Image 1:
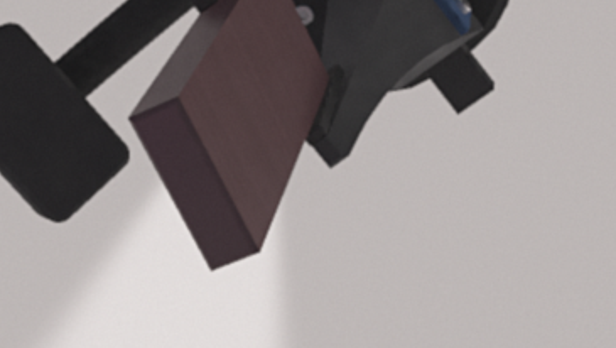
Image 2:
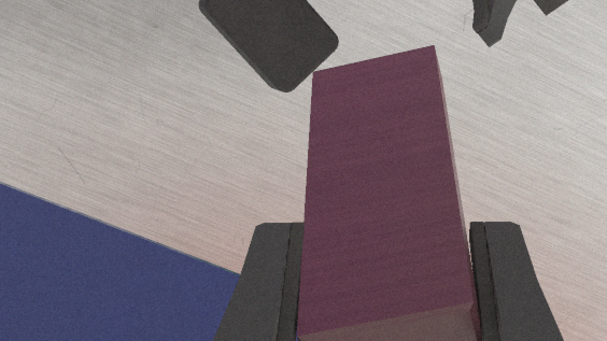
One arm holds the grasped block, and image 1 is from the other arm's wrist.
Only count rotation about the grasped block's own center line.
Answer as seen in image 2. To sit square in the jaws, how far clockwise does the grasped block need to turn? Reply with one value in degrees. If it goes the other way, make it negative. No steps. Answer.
13
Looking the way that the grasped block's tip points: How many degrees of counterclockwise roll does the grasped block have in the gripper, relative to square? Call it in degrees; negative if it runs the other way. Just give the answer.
13
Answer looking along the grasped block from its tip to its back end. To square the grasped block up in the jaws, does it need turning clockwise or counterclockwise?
Counterclockwise
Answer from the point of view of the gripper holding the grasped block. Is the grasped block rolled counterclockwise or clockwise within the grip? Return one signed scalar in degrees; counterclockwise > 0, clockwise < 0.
13
